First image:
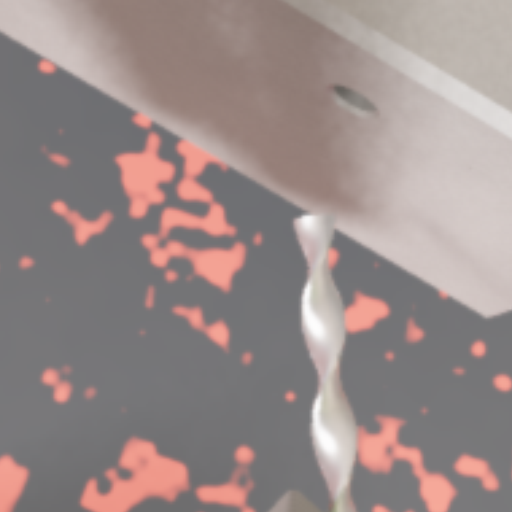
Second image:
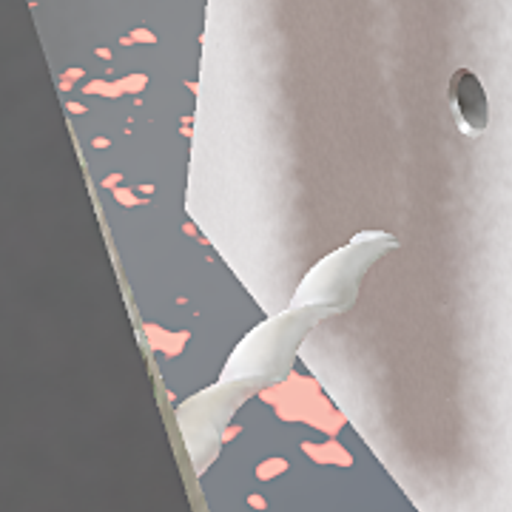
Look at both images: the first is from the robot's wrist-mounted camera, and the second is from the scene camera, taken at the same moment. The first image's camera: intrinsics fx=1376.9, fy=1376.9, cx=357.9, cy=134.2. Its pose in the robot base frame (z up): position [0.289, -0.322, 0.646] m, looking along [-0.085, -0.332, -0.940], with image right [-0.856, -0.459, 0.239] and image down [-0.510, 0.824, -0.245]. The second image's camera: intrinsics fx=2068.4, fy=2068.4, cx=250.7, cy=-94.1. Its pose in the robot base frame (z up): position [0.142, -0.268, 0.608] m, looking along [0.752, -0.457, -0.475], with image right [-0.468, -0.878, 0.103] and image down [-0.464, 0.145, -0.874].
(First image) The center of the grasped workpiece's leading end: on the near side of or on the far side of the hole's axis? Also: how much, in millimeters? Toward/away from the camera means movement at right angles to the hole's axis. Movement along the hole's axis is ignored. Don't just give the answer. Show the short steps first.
The first image: leading end at [314, 217], hole at [353, 102]
The second image: leading end at [375, 242], hole at [468, 102]
Let g be the gap along the axis, d the offset away from the first image's camera, and s the offset to the right in the first image
s ≈ 2.7 mm
In the first image it looks 14.7 mm out along the axis: 0.94 g + 0.35 d = 14.7
In the second image it looks 11.3 mm across the axis (down is positive): 0.82 d + 0.57 s = 11.3
Solving: g = 11.2 mm, d = 11.9 mm
Answer: 11.9 mm to the far side

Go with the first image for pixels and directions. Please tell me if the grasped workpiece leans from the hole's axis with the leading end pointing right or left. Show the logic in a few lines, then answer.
Leading end at [314, 217]
30 mm back along its center line: [337, 468]
If it were straight, that would be at [192, 437]
The difference has a component of 142.3 px right
At about 8.65 px/mm, that's 142.3 / 8.65 = 16.5 mm
Its back end leans asin(16.5 / 30) = 33° that way, so its leading end points left
Answer: left
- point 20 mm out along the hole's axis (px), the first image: [271, 247]
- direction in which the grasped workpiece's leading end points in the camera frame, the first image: [-0.10, -0.95, 0.30]
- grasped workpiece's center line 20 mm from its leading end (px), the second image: [282, 341]
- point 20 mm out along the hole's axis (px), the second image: [293, 142]
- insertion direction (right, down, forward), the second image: [0.88, -0.14, 0.46]
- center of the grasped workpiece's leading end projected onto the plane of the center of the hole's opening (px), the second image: [470, 217]
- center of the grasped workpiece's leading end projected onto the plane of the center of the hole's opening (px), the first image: [356, 142]

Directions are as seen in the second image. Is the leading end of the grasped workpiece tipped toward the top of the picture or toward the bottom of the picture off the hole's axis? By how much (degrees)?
18° up
